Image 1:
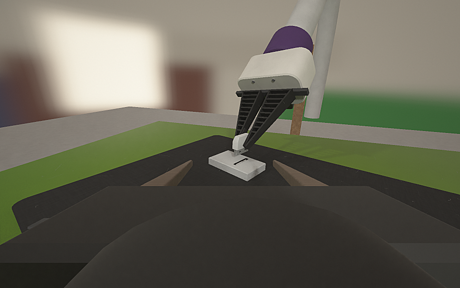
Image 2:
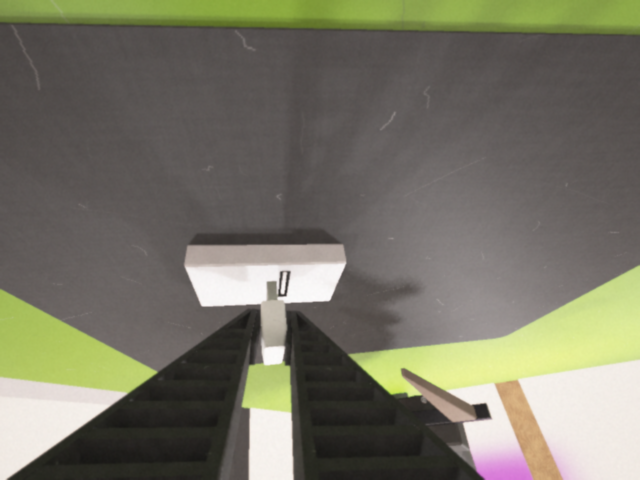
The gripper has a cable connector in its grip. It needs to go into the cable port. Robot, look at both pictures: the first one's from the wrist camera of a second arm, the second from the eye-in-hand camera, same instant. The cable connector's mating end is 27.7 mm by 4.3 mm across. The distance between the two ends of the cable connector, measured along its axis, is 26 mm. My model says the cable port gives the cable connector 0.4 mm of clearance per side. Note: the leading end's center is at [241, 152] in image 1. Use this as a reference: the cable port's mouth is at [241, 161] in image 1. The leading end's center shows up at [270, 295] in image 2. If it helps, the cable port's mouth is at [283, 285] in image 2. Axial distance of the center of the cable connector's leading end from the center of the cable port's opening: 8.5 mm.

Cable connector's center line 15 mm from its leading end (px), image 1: [242, 142]
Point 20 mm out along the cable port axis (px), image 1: [241, 147]
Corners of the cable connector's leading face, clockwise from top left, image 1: [233, 155], [245, 150], [248, 150], [236, 156]
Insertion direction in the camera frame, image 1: [-0.03, 0.94, 0.33]
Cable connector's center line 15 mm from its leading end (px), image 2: [272, 328]
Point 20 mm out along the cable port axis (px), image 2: [285, 325]
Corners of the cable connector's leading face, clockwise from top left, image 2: [266, 280], [276, 280], [274, 307], [265, 307]
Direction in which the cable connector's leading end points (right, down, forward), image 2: [-0.14, -0.82, 0.56]
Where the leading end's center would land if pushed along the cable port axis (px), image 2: [270, 277]
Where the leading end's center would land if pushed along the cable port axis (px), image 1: [240, 158]

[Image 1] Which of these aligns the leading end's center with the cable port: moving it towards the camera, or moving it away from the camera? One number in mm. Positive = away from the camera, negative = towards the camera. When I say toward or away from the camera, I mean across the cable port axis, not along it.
-10.1

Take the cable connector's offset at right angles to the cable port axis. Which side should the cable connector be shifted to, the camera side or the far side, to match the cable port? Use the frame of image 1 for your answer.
The camera side, 10.1 mm.

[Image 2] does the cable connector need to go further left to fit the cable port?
no

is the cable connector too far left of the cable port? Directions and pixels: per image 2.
yes

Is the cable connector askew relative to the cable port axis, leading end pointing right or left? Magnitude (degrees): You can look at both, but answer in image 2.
1 degree left
